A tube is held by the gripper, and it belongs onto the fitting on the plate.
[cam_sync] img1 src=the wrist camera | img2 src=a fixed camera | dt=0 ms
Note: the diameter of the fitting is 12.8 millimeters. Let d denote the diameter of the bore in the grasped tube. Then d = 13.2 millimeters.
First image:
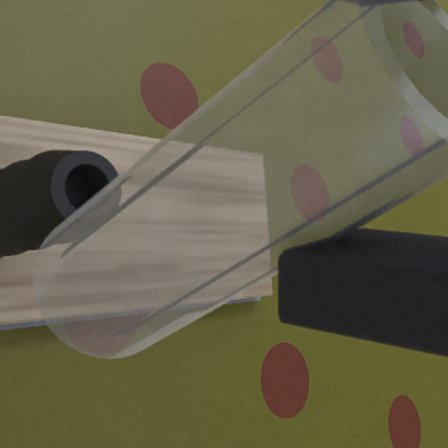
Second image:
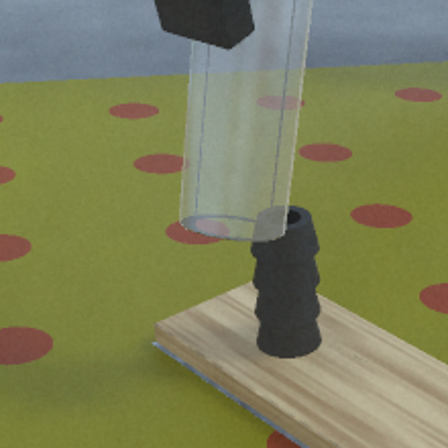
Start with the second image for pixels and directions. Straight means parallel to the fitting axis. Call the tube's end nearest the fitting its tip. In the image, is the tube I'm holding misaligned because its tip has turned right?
No
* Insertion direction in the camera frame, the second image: [0.04, 0.77, 0.64]
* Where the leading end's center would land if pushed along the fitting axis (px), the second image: [233, 241]
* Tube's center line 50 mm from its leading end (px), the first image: [410, 74]
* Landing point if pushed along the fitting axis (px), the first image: [95, 285]
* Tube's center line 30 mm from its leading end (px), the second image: [249, 42]

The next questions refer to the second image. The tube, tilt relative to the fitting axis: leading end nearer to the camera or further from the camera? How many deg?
Nearer, 13°

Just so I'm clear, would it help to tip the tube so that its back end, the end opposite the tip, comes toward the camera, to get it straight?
Yes
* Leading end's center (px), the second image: [232, 227]

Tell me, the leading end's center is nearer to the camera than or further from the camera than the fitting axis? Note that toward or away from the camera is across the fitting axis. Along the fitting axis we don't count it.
Nearer
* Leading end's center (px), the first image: [107, 283]
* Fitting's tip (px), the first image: [88, 188]
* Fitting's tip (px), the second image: [283, 217]
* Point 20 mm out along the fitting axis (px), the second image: [278, 107]
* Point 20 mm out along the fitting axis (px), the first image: [192, 157]

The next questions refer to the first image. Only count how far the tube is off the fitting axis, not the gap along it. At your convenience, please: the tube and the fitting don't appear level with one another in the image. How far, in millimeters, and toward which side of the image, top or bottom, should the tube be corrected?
Toward the top, 12 mm
